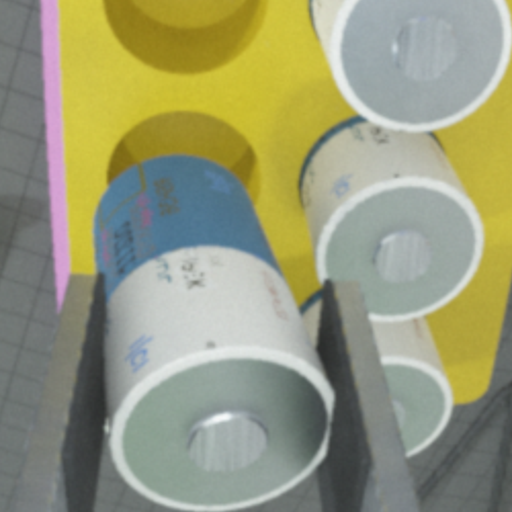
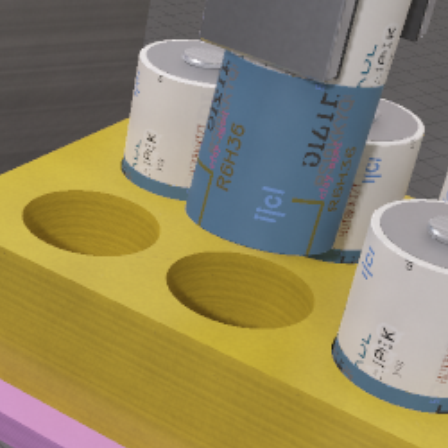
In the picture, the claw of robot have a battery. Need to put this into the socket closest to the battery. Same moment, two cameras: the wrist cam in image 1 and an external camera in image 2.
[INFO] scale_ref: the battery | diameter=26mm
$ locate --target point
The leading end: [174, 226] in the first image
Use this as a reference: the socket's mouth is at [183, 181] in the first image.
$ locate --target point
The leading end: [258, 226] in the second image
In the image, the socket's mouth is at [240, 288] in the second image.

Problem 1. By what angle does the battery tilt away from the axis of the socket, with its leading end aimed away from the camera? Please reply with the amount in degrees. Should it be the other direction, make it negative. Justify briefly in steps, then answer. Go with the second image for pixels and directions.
Leading end at [258, 226]
20 mm back along its center line: [290, 113]
If it were straight, that would be at [283, 116]
The difference has a component of 6.3 px away from the camera
At about 2.24 px/mm, that's 6.3 / 2.24 = 2.8 mm
Its back end leans asin(2.8 / 20) = 8° that way, so its leading end points towards the camera
Answer: -8
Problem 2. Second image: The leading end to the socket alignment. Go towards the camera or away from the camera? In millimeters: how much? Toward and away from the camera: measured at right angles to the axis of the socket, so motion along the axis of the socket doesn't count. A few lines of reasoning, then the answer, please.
The second image: leading end at [258, 226], socket at [240, 288]
The first image: leading end at [174, 226], socket at [183, 181]
Let g be the gap along the axis, d the offset away from the second image's camera, and s the offset to the right in the second image
s ≈ 0.7 mm
In the second image it looks 11.0 mm out along the axis: 0.88 g + 0.48 d = 11.0
In the first image it looks -1.2 mm across the axis (right is positive): 0.9 d + 0.44 s = -1.2
Solving: g = 13.4 mm, d = -1.7 mm
Answer: 1.7 mm away
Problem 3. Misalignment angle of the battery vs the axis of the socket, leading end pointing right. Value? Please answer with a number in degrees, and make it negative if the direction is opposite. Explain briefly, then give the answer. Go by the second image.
Leading end at [258, 226]
20 mm back along its center line: [290, 113]
If it were straight, that would be at [283, 116]
The difference has a component of 5.9 px right
At about 6.21 px/mm, that's 5.9 / 6.21 = 1.0 mm
Its back end leans asin(1.0 / 20) = 3° that way, so its leading end points left
Answer: -3
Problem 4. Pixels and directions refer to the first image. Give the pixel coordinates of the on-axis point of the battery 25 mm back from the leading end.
[195, 315]
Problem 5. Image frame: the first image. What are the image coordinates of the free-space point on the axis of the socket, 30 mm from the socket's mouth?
[178, 276]
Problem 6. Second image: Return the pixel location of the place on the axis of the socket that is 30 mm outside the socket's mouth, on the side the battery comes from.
[276, 132]
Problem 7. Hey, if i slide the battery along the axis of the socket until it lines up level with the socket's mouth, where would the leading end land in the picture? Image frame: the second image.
[242, 293]
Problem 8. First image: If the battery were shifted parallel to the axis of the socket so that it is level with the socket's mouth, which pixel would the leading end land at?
[176, 187]
